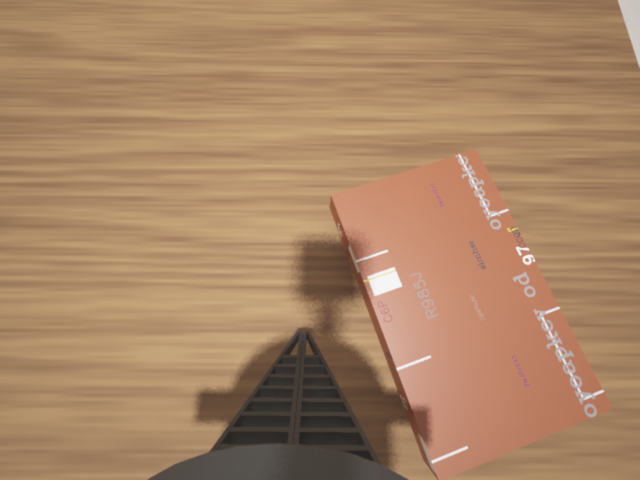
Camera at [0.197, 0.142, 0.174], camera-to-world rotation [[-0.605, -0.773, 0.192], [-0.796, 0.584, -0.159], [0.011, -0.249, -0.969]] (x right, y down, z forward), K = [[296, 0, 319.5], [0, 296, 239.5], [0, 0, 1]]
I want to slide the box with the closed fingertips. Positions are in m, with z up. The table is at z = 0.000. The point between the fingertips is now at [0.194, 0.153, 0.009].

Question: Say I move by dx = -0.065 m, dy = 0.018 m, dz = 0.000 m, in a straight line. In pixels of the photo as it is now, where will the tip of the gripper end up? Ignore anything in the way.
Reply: [353, 471]

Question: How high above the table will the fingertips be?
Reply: 0.009 m

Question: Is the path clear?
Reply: Yes
